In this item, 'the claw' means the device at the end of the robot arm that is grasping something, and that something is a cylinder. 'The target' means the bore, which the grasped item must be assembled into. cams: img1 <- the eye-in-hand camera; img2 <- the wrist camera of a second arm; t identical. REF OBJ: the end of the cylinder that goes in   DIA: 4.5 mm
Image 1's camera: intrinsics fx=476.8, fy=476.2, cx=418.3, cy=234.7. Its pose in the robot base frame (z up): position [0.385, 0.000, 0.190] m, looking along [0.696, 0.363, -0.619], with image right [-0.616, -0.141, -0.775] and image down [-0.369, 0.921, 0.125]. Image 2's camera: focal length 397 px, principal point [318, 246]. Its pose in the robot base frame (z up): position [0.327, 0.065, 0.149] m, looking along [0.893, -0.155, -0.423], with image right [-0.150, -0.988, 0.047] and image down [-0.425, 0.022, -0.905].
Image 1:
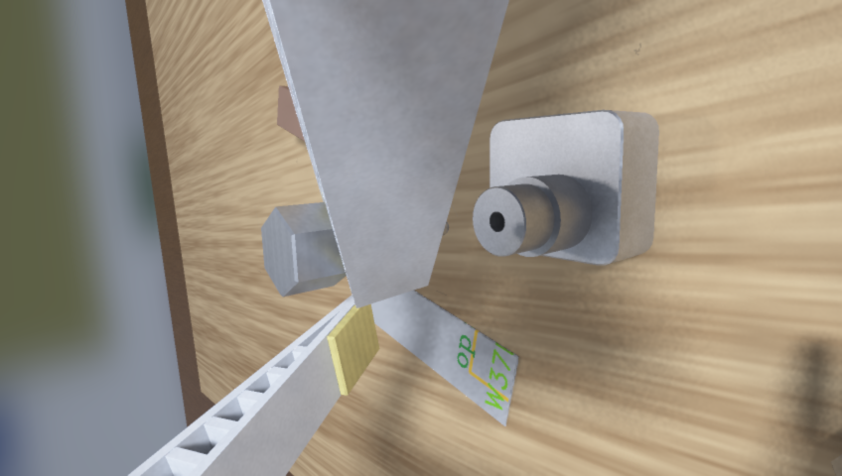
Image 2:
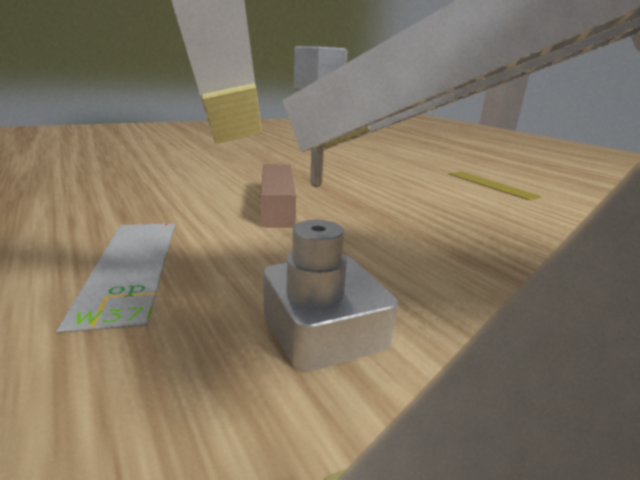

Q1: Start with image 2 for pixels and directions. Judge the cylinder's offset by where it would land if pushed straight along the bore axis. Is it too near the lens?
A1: No

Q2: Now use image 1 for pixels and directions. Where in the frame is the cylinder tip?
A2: [446, 226]

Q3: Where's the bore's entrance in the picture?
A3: [497, 221]

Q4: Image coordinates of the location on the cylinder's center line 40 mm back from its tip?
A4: [305, 248]

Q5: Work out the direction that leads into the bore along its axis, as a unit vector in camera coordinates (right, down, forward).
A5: [0.78, -0.13, 0.62]

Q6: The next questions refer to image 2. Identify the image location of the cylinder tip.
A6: [316, 187]

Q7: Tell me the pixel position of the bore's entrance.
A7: [318, 228]

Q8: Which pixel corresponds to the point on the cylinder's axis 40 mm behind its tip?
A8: [320, 68]

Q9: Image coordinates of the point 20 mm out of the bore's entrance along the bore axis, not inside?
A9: [321, 176]

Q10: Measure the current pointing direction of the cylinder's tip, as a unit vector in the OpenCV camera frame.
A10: [-0.04, 0.91, 0.42]

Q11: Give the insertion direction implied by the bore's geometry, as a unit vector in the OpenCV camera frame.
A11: [-0.05, 0.90, 0.42]

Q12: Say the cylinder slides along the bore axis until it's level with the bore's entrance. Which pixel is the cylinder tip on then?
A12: [314, 224]

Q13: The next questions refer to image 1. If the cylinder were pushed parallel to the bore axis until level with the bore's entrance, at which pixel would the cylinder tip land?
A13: [486, 220]
